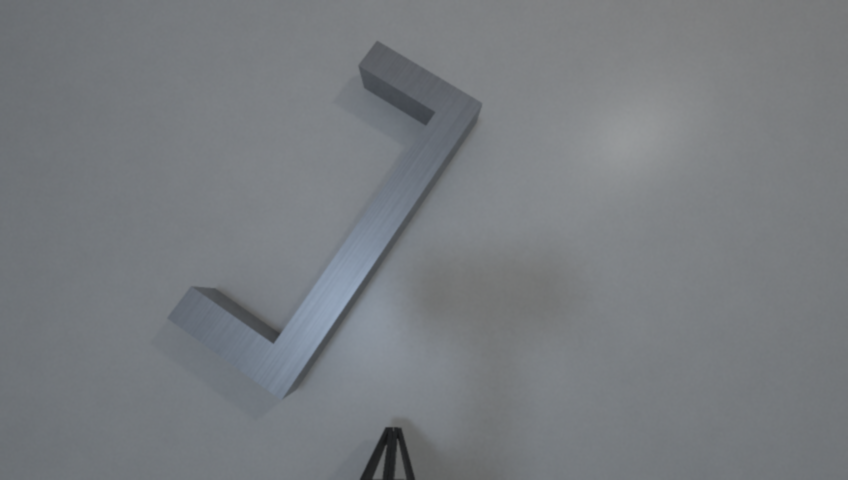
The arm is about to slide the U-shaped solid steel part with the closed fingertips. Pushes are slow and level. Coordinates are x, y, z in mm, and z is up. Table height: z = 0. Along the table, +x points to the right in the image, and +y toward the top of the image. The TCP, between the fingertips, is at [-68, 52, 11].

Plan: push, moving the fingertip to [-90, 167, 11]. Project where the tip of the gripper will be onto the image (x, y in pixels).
[346, 150]

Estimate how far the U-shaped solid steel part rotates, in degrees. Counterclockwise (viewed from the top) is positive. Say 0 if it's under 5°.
0

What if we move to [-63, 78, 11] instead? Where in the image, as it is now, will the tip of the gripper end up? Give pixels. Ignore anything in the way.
[405, 360]

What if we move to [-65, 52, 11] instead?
[400, 431]

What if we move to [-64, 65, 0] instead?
[405, 389]

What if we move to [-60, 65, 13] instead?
[413, 395]
